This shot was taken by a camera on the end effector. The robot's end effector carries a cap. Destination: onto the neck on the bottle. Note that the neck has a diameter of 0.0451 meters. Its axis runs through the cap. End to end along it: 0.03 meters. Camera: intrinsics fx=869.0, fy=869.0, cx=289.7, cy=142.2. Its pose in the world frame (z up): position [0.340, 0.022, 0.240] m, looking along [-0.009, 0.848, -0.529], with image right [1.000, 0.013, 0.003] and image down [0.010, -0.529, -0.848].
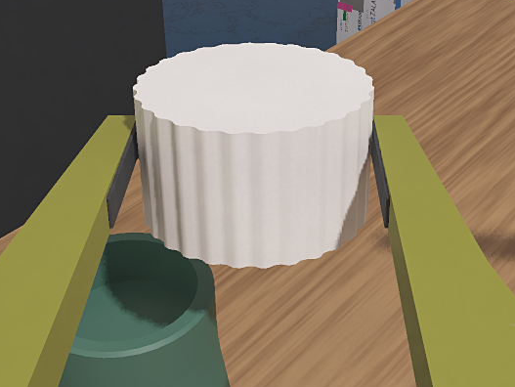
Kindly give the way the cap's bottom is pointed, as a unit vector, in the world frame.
[0.00, -0.10, -0.99]
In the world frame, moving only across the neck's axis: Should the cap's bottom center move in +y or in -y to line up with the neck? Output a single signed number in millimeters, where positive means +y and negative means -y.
+0.1
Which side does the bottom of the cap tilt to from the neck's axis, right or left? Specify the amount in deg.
Left, 1°
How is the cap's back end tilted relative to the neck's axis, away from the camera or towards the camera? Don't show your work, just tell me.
Away
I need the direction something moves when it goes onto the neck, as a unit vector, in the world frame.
[0.00, 0.00, -1.00]
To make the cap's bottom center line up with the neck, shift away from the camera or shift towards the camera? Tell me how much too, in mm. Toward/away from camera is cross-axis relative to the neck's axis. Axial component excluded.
Away, 5.4 mm
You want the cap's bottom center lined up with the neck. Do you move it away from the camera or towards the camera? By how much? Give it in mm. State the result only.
Away, 5.4 mm
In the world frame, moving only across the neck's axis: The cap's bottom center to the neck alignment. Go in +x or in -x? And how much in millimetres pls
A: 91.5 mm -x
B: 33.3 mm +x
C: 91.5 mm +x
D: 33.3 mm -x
D
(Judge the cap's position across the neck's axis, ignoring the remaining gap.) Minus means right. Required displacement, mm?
32.8 mm
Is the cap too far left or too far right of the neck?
right
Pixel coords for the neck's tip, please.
[121, 287]
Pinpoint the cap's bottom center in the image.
[256, 204]
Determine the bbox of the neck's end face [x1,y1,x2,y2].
[31, 232, 210, 351]
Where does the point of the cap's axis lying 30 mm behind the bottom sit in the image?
[254, 82]
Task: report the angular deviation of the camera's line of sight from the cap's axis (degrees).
60°
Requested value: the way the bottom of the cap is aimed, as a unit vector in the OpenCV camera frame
[0.00, 0.90, 0.44]
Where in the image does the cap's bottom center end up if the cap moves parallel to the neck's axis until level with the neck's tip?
[258, 288]
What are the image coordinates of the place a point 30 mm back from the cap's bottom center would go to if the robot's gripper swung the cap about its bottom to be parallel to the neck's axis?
[253, 89]
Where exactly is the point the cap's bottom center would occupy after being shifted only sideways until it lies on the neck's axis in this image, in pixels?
[111, 203]
